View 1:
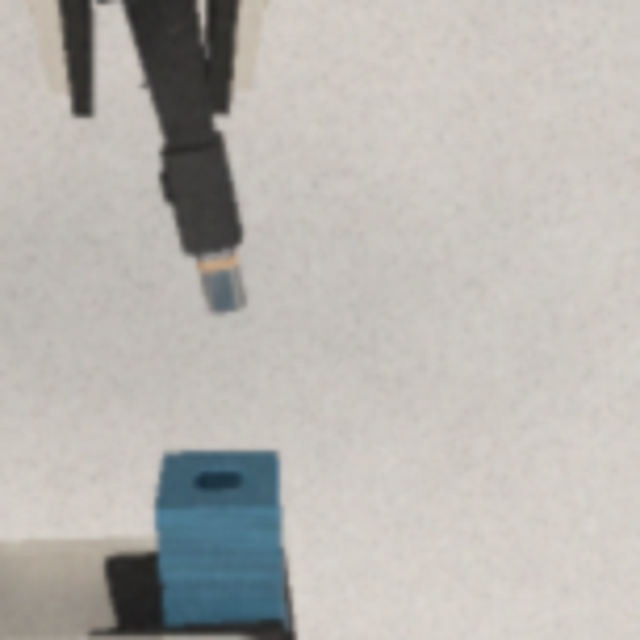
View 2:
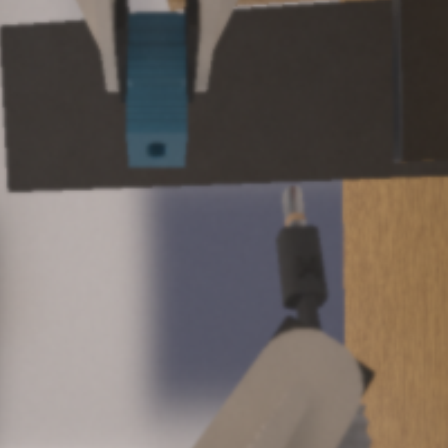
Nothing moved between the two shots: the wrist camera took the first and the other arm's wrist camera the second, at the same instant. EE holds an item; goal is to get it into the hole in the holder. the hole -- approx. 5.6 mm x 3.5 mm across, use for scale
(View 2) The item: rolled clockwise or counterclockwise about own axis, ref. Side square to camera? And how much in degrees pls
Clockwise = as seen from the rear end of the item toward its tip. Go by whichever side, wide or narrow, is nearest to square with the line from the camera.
Can't tell exactly from this view: probably between 27 degrees clockwise and 10 degrees counterclockwise. A closer look or another angle would help.

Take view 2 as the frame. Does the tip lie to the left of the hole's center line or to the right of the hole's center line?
Right

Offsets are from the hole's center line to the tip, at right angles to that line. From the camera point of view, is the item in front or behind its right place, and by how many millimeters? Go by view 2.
Behind, 3 mm

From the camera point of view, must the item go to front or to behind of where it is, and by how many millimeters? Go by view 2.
To front, 3 mm

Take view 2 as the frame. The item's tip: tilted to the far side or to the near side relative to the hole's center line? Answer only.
Far side

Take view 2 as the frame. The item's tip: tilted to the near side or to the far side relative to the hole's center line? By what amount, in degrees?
8 degrees to the far side

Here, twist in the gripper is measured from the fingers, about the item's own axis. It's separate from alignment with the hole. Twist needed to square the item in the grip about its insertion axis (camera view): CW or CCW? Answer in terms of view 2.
CCW

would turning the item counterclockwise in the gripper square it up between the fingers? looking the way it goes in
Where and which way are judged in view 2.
yes

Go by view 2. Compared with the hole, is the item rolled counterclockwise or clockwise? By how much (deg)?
2 degrees clockwise
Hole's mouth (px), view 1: (218, 478)
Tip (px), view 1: (227, 307)
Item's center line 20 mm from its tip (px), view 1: (192, 148)
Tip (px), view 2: (291, 193)
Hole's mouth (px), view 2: (156, 150)
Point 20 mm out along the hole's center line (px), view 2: (156, 255)
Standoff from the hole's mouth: 8 mm
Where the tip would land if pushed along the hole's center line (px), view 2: (287, 151)
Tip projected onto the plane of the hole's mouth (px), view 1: (231, 368)
